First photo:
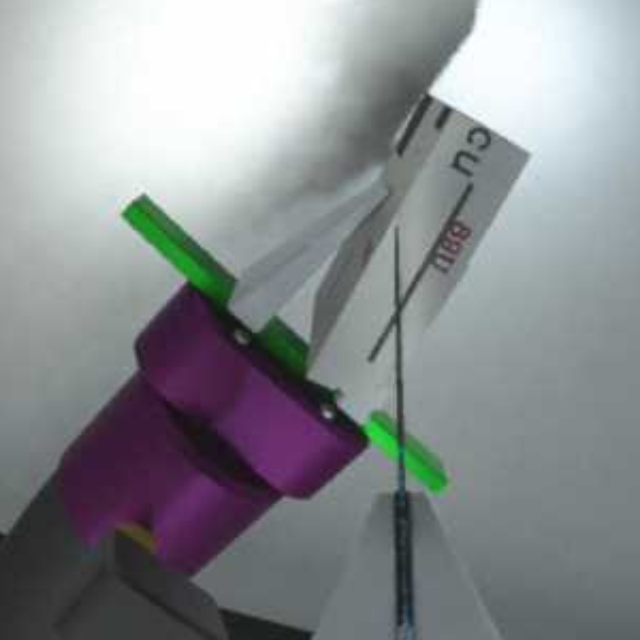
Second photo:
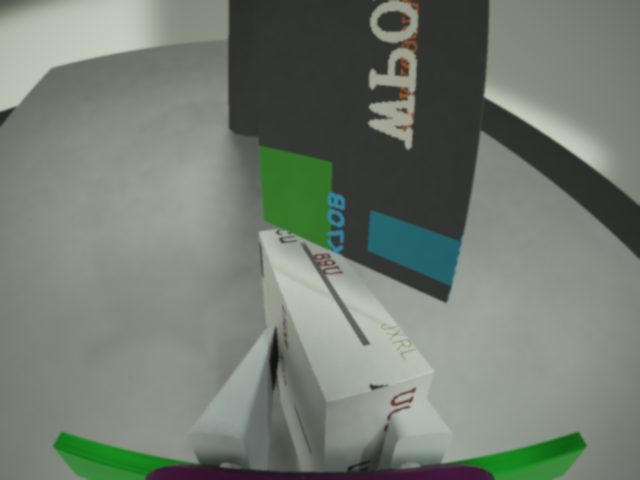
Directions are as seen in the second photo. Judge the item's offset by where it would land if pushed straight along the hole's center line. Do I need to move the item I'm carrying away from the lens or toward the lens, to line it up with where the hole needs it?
I need to move it away from the lens.
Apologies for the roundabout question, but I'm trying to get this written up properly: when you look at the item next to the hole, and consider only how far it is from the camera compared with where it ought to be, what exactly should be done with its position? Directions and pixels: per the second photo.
Move it farther from the camera
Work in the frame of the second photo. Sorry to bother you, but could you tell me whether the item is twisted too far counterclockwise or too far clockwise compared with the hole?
Counterclockwise
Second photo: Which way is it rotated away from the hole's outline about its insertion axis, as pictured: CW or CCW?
CCW
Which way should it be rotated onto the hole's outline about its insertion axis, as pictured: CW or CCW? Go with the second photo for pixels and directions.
CW
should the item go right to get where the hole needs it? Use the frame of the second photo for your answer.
no
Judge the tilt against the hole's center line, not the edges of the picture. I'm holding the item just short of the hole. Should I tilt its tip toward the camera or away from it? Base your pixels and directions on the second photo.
Toward the camera.
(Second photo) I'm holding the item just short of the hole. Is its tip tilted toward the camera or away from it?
Away from the camera.
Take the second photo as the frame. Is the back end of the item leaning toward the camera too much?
Yes
